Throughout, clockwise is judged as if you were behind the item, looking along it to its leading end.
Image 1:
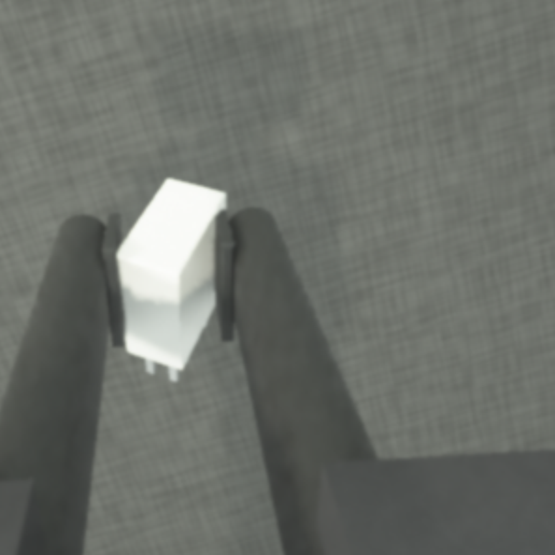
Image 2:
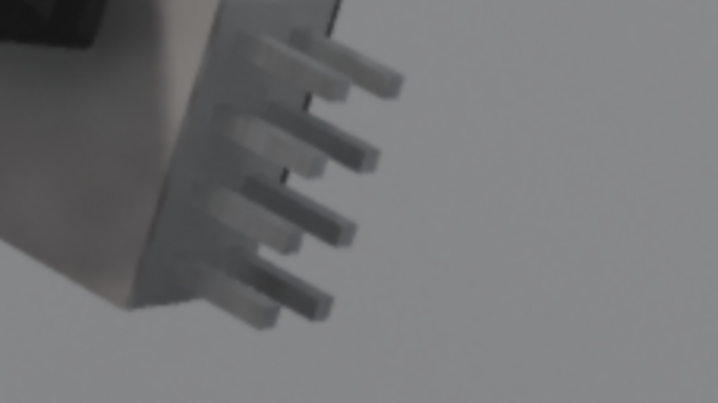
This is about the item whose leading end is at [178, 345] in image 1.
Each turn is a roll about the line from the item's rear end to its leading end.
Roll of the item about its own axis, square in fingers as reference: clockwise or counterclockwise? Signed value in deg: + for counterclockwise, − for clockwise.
-26

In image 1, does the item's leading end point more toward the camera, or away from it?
away

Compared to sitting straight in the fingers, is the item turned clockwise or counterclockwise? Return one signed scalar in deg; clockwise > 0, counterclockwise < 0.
+26
